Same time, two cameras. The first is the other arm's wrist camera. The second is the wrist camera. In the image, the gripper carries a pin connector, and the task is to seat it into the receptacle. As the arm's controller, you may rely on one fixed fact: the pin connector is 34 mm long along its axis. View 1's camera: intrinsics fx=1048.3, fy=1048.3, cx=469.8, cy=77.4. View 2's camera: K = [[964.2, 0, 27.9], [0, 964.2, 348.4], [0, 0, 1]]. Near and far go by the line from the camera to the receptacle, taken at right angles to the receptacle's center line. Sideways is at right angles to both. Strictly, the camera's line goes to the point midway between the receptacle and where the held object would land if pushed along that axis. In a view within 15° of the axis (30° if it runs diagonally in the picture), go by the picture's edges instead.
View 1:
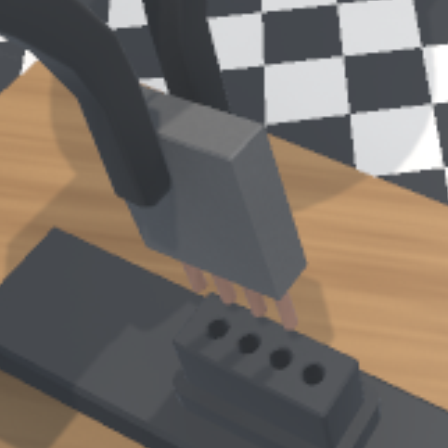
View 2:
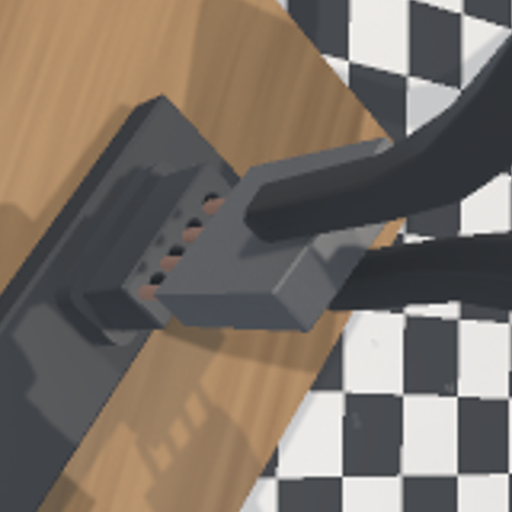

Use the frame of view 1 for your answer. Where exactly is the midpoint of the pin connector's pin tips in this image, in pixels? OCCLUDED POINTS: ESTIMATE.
(244, 304)

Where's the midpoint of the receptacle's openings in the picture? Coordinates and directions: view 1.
(264, 350)

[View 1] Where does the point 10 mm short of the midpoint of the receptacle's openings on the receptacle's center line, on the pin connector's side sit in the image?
(252, 310)

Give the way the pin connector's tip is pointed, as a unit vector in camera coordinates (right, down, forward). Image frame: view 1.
[0.10, 0.75, 0.65]

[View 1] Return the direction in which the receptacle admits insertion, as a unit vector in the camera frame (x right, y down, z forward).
[0.00, 0.69, 0.72]

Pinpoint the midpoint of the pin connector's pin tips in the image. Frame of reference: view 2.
(177, 249)

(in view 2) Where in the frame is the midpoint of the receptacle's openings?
(186, 243)

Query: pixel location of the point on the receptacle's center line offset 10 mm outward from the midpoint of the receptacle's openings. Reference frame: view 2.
(232, 234)

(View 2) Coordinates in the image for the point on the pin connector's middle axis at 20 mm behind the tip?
(265, 241)

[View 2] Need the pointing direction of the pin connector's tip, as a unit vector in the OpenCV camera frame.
[-0.36, -0.05, 0.93]

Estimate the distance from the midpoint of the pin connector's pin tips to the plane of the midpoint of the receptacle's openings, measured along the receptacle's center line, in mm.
4.4

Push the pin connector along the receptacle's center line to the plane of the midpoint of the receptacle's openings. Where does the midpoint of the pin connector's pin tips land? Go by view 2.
(158, 253)

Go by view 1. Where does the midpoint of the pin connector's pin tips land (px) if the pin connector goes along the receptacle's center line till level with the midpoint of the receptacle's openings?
(249, 321)

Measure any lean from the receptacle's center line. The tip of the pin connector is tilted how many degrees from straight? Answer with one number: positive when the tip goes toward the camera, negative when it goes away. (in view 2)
-7°

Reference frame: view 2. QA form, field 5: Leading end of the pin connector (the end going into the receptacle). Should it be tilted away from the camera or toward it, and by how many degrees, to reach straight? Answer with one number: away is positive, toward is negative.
-7°

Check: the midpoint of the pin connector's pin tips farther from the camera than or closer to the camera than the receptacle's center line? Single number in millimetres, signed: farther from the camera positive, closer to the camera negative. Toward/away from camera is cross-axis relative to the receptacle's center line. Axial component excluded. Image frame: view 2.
-5.0

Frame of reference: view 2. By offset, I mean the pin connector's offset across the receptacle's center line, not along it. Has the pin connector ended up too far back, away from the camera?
No

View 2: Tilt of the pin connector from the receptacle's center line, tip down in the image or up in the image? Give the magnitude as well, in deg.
3° up

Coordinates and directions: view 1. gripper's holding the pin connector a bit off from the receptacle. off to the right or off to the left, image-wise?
to the left

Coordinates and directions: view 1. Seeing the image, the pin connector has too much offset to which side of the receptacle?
The left
